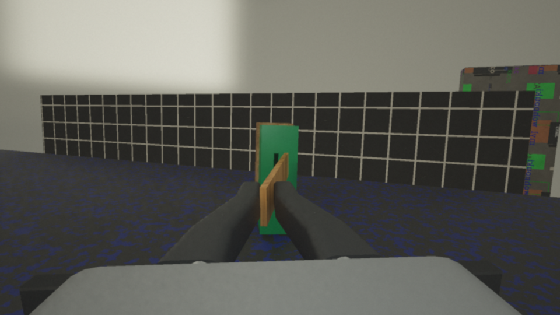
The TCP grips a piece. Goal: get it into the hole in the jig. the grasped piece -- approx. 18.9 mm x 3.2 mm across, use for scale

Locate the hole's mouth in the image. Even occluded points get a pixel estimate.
[276, 165]

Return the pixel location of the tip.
[286, 164]

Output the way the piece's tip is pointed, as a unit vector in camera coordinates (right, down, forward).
[0.13, -0.18, 0.98]

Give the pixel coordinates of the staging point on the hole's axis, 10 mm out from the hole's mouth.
[277, 167]

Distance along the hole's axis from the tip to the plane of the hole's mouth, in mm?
Unclear when looking along the axis: about 0 to 25 mm. A look from the side would help.

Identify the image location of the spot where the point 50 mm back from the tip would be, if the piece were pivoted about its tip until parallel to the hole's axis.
[297, 175]

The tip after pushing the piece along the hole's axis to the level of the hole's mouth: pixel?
[284, 163]

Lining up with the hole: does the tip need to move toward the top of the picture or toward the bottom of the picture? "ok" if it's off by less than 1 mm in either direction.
down

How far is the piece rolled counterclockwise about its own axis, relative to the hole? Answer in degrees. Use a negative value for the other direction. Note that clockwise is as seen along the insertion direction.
+2

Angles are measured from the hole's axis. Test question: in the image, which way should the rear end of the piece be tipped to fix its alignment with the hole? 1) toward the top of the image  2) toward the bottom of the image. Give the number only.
1

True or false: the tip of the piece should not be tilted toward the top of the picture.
True

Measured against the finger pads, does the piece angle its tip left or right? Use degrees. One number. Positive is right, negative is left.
+11

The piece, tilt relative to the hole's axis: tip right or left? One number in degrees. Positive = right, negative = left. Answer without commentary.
+14

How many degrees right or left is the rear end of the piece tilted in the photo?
14° left.

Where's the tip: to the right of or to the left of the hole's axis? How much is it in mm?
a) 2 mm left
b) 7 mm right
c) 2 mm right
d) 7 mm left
b

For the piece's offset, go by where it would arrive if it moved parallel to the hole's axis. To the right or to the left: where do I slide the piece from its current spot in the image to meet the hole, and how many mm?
To the left, 7 mm
